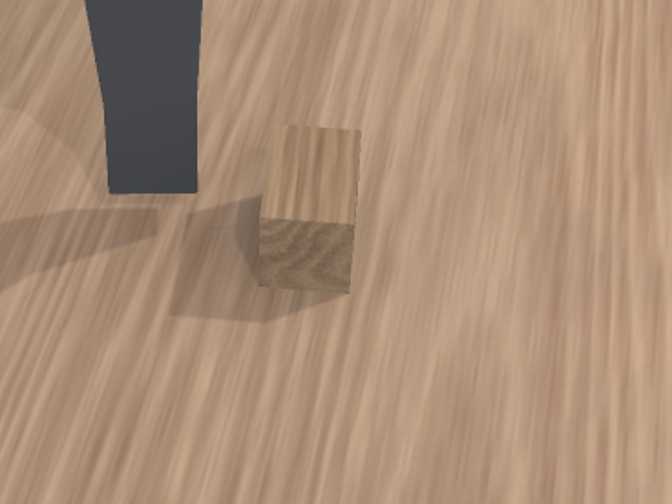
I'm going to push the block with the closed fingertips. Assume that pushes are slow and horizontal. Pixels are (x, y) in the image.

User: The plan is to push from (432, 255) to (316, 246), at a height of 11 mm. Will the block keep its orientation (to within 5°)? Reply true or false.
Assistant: false
